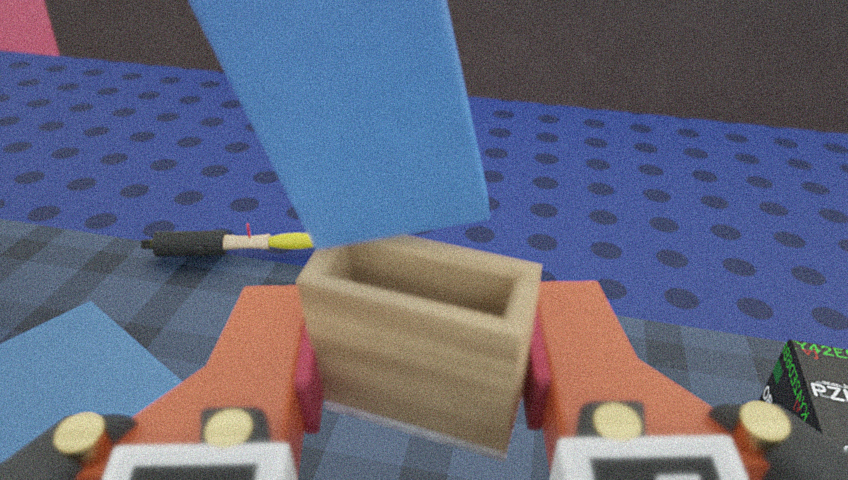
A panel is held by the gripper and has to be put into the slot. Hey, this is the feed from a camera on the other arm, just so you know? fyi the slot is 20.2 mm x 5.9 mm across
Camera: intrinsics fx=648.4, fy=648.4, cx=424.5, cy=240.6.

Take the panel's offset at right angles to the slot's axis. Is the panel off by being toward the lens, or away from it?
Away from the lens, 6.4 mm.
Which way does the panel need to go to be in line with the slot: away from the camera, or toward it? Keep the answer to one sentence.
It needs to go toward the camera.
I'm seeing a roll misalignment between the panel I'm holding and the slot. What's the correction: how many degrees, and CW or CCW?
19.5° CW
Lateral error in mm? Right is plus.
-1.7 mm
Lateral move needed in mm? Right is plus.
1.7 mm
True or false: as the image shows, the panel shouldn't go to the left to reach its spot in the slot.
True
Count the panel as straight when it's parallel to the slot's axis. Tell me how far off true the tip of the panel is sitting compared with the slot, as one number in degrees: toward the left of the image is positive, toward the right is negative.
-11.9°
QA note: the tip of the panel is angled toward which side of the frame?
Right
